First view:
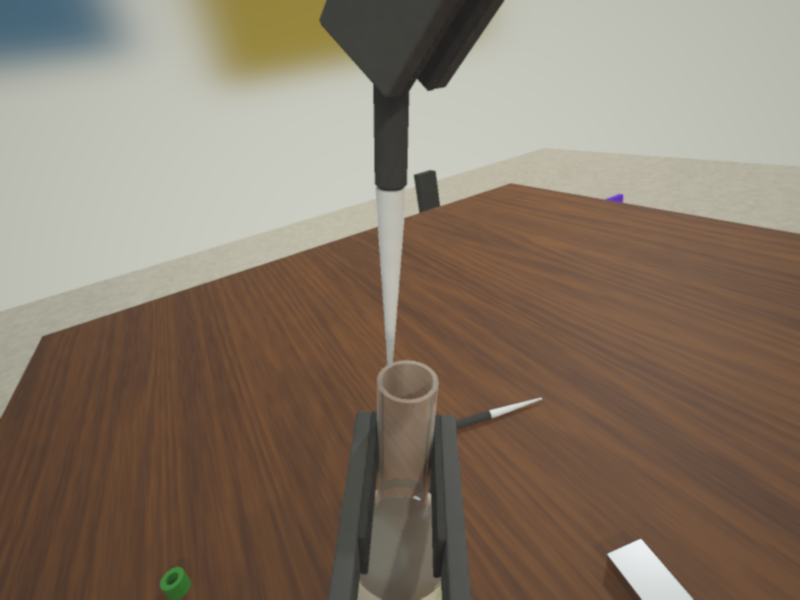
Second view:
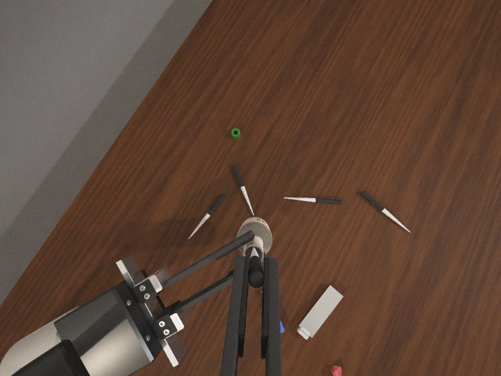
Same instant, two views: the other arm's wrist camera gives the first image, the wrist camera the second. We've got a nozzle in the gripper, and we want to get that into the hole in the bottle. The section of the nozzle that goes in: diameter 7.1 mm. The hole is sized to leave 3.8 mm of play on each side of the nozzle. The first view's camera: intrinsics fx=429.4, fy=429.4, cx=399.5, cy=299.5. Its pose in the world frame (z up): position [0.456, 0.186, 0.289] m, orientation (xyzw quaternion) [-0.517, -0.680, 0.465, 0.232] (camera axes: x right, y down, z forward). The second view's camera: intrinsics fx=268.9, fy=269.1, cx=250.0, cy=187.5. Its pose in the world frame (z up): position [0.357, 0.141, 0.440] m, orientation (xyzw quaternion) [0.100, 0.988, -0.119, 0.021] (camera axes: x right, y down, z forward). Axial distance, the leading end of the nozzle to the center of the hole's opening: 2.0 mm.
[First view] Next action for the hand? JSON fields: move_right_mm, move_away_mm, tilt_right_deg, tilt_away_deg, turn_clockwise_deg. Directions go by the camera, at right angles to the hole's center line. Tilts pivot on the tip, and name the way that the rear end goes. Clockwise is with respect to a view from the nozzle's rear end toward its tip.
{"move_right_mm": 5.1, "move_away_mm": -3.7, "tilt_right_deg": 1, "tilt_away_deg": -2, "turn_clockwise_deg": 0}
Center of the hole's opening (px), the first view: [407, 380]
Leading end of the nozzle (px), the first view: [390, 365]
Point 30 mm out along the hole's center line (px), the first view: [411, 289]
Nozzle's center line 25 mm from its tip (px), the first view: [390, 289]
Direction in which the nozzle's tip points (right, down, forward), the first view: [-0.02, 0.87, 0.50]
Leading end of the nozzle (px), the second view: [253, 248]
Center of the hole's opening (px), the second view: [253, 255]
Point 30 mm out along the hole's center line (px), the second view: [252, 264]
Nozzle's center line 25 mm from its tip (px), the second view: [254, 253]
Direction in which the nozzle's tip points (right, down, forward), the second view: [0.00, 0.06, 1.00]
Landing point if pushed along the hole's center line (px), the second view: [253, 247]
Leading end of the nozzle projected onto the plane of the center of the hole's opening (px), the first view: [389, 371]
